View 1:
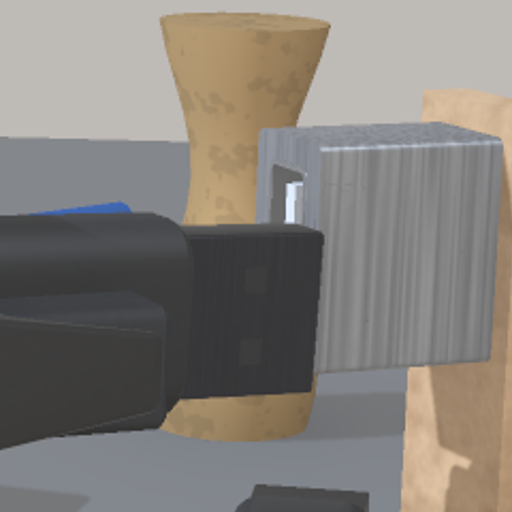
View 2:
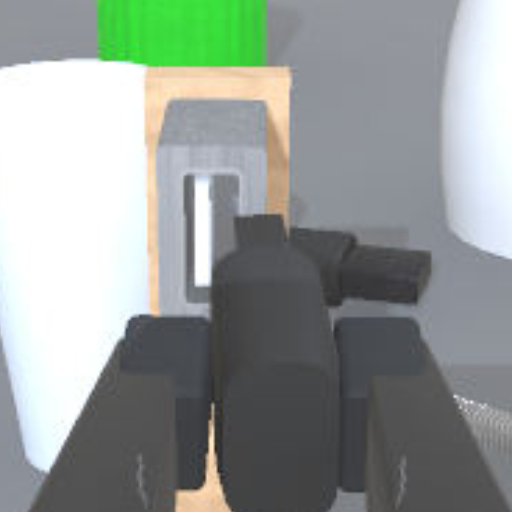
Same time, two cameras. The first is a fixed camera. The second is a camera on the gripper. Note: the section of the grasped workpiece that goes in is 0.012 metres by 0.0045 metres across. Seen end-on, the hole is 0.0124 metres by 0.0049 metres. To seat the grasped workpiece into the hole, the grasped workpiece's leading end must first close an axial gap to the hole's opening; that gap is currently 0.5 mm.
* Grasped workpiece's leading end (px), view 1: (303, 307)
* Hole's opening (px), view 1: (284, 250)
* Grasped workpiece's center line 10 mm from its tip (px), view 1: (185, 312)
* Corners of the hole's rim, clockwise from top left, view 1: (272, 163), (304, 173), (296, 337), (265, 324)
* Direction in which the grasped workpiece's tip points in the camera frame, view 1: [0.90, -0.03, 0.43]
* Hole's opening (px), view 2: (211, 239)
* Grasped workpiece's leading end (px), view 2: (258, 277)
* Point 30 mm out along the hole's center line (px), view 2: (197, 379)
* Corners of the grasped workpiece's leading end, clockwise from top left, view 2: (233, 214), (283, 213), (282, 339), (233, 339)
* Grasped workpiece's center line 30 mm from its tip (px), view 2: (276, 412)
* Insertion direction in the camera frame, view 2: [0.03, -0.43, 0.90]
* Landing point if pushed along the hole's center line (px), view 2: (258, 275)
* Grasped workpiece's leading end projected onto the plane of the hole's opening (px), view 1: (309, 306)
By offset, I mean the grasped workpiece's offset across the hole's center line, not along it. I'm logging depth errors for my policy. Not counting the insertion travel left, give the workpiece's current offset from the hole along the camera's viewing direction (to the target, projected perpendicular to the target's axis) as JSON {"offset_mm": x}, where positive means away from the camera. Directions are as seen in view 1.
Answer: {"offset_mm": -3.3}
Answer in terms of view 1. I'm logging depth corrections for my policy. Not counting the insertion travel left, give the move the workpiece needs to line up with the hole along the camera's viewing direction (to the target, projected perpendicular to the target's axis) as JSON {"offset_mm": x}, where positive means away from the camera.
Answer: {"offset_mm": 3.3}
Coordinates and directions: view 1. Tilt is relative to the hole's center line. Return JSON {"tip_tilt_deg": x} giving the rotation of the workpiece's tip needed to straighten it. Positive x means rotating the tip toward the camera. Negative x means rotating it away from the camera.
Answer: {"tip_tilt_deg": 4}
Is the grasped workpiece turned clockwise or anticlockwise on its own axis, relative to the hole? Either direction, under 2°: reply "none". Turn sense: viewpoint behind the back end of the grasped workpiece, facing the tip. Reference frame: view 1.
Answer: none
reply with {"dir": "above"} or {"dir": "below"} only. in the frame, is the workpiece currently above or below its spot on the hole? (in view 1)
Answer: {"dir": "below"}
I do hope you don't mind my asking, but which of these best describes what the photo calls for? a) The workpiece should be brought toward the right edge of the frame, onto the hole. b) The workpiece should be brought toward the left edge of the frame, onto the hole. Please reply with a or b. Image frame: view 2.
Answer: b
